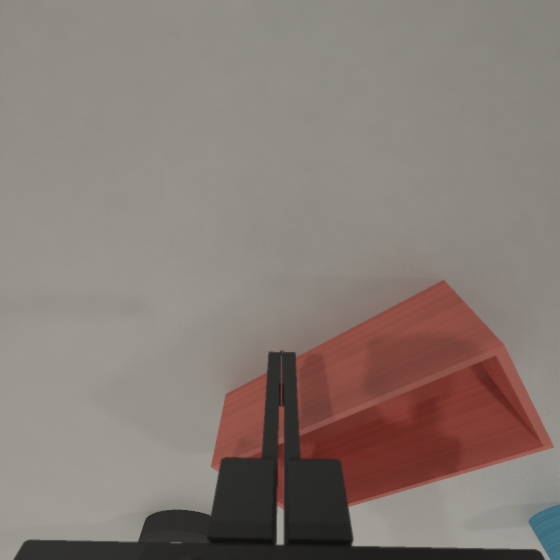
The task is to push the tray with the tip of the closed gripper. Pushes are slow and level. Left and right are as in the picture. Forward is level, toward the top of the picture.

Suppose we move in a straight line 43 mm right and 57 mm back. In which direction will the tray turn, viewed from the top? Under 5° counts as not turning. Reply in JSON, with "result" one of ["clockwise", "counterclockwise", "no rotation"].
{"result": "no rotation"}

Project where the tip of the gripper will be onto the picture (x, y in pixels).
[362, 438]
